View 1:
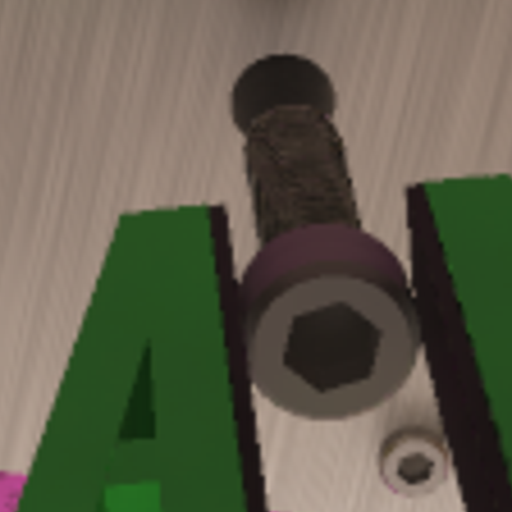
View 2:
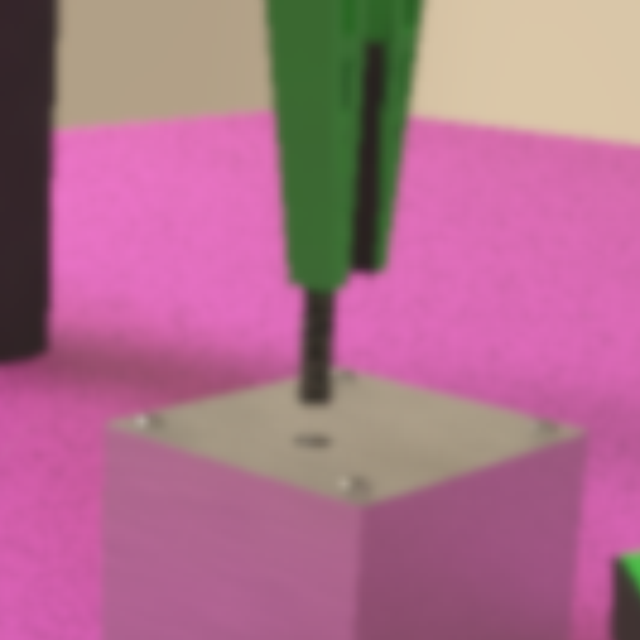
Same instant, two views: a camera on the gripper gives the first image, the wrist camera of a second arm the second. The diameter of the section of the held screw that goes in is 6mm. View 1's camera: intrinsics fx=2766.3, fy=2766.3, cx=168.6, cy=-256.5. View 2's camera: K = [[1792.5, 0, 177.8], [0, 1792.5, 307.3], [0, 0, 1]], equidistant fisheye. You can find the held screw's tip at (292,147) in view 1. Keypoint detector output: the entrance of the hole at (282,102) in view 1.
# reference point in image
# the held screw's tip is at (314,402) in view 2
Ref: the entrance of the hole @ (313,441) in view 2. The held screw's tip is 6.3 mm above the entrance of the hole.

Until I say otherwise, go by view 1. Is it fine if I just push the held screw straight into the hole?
Yes. It's lined up and straight, so push it straight in.
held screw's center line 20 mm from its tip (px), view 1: (325,312)
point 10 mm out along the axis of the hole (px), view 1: (296,174)
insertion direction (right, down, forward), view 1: [-0.04, -0.29, 0.95]
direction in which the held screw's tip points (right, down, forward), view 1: [-0.04, -0.29, 0.95]
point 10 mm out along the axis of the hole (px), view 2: (316,379)
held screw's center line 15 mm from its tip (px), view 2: (318,308)
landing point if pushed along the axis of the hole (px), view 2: (312,441)
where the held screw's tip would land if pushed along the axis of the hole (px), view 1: (283,102)
